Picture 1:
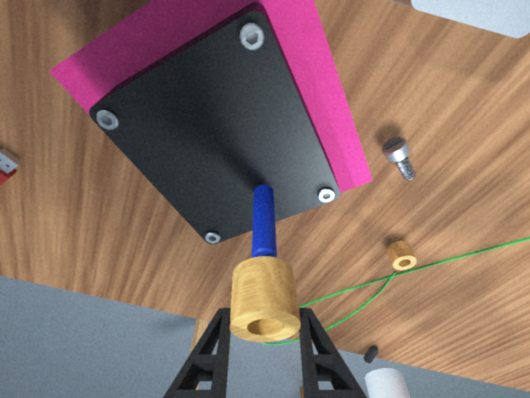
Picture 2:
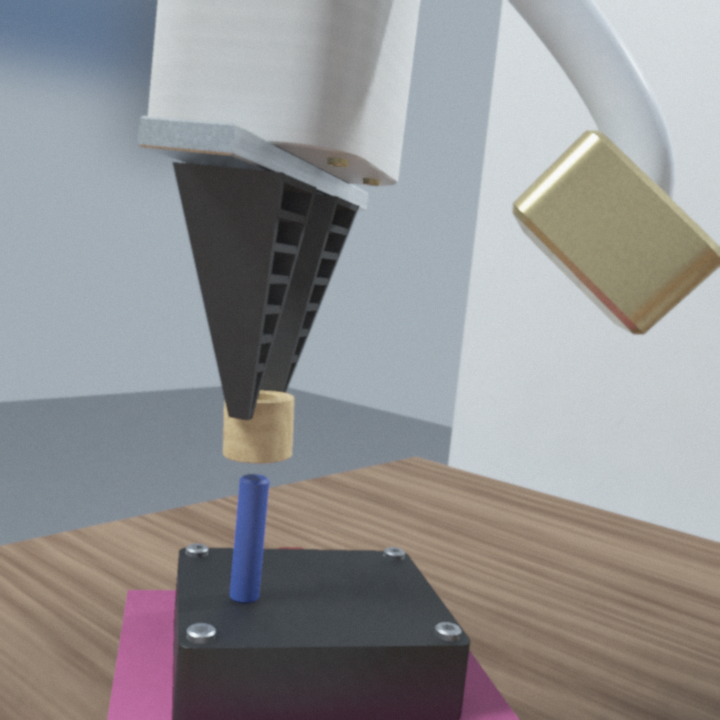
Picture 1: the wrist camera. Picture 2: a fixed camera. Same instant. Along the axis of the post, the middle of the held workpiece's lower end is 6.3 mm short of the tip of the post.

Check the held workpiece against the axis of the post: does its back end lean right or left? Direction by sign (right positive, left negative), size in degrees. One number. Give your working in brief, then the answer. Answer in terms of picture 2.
Leading end at [257, 454]
10 mm back along its center line: [258, 418]
If it were straight, that would be at [260, 418]
The difference has a component of 2.0 px left
At about 3.77 px/mm, that's 2.0 / 3.77 = 0.5 mm
Its back end leans asin(0.5 / 10) = 3° that way, so its leading end points right
=> -3
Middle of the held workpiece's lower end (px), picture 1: [263, 274]
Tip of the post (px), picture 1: [264, 258]
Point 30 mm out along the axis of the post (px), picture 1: [265, 358]
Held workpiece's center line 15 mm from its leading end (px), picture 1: [265, 324]
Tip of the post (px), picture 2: [254, 477]
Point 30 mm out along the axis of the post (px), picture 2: [264, 367]
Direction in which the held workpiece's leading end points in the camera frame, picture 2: [-0.05, 0.99, 0.13]
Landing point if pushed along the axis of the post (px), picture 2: [255, 477]
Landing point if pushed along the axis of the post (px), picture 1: [263, 257]
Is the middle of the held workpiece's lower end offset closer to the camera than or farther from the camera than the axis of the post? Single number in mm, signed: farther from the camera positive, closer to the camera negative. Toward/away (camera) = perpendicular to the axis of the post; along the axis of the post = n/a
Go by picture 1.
-0.1
